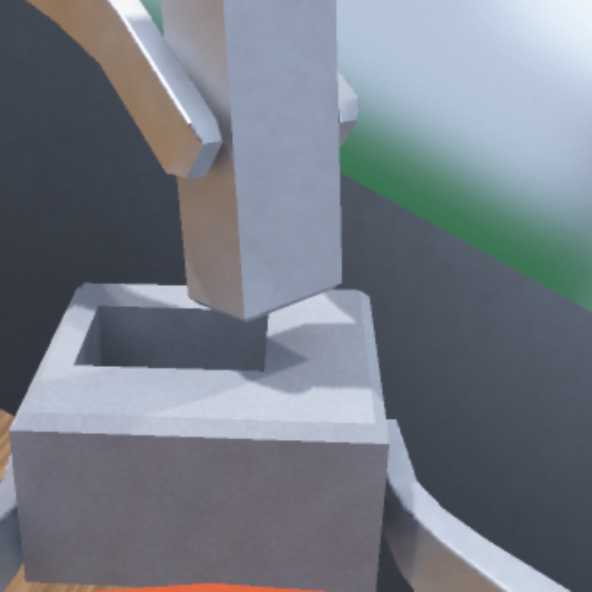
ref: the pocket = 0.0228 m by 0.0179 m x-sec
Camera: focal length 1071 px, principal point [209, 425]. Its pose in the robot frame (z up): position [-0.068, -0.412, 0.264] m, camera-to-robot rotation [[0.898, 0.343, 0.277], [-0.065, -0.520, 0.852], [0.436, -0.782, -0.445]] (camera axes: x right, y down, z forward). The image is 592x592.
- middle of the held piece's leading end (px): [265, 296]
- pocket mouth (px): [176, 336]
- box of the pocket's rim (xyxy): [73, 305, 268, 371]
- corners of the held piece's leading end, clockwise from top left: [199, 304], [283, 273], [331, 289], [246, 322]
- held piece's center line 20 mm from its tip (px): [256, 126]
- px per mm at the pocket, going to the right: 7.9
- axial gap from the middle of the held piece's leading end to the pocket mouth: 0.0073 m
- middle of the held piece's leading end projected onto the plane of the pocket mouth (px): [264, 352]
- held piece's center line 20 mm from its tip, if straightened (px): [269, 127]

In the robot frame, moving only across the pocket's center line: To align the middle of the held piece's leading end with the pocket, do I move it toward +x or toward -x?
-x

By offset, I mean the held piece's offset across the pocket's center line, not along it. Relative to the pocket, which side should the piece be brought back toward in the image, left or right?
Left

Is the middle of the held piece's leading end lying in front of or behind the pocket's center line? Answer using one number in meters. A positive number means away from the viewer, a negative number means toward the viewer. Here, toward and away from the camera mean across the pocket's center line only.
-0.0046

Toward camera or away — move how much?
4.6 mm away from the camera.

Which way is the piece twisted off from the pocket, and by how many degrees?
Counterclockwise, 43.1°

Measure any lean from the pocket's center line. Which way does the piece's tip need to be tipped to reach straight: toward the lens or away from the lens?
Away from the lens, by 1.9°.

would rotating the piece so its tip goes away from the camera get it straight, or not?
yes

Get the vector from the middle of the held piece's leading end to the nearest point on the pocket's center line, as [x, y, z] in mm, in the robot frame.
[-9.4, 5.4, -4.8]

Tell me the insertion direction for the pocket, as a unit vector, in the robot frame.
[0.44, -0.03, -0.90]

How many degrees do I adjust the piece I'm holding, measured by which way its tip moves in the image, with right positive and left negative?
-4.3°

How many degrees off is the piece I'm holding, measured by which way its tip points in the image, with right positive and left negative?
4.3°

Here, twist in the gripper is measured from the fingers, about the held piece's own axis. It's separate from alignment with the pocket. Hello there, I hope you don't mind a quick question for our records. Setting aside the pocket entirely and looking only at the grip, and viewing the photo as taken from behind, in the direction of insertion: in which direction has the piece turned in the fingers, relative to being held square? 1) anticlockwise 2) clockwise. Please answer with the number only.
1
